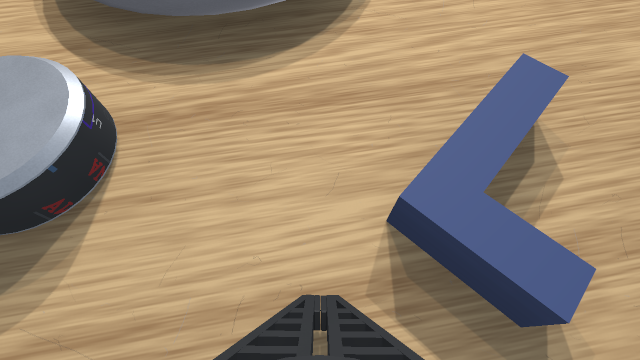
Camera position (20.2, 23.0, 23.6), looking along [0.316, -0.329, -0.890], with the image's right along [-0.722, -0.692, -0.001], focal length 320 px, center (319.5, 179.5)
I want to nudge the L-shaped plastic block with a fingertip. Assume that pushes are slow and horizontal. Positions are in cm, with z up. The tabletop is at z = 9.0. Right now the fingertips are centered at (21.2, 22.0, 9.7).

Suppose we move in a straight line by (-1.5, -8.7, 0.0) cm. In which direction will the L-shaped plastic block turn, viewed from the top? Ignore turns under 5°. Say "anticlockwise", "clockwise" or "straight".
straight
